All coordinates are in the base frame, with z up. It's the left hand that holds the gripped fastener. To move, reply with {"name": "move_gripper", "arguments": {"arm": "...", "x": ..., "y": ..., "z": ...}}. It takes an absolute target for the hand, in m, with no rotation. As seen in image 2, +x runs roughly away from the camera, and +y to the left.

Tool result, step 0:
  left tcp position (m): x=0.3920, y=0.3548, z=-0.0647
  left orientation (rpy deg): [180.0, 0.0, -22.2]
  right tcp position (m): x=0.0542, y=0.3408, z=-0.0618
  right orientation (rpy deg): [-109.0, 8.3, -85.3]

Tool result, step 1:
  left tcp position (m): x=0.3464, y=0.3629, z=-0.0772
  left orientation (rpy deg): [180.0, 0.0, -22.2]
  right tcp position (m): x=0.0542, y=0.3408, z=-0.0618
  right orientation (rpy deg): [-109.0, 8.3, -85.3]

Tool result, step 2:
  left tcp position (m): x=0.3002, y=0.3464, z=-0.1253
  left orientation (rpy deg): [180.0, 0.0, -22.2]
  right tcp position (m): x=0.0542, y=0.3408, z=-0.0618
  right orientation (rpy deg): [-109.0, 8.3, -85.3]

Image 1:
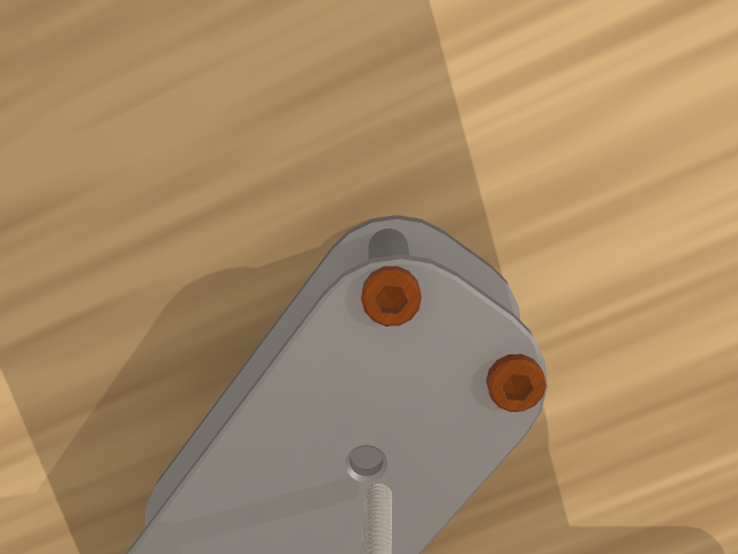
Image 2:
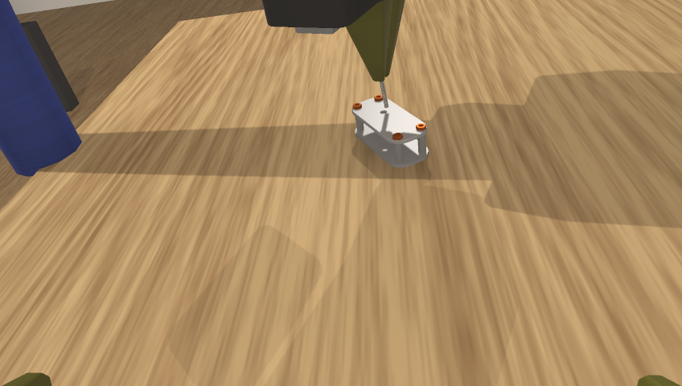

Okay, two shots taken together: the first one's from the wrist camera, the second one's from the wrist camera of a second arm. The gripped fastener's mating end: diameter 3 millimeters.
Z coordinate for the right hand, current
-0.0618
